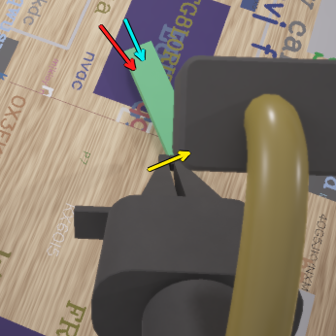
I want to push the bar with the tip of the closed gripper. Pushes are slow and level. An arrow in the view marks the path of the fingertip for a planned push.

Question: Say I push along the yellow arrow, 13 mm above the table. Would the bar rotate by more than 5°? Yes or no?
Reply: Yes
